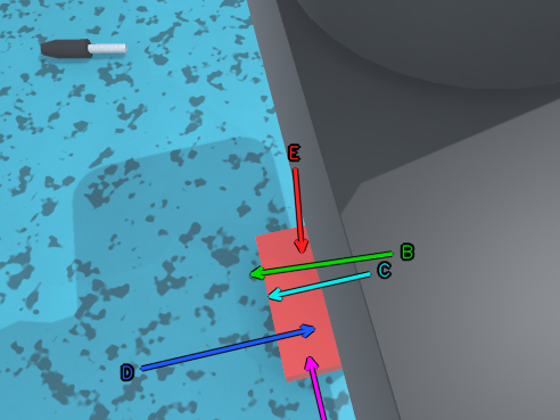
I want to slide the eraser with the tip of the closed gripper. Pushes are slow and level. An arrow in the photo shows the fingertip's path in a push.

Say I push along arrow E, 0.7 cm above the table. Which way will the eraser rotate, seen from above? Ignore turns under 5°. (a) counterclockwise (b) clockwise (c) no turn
c
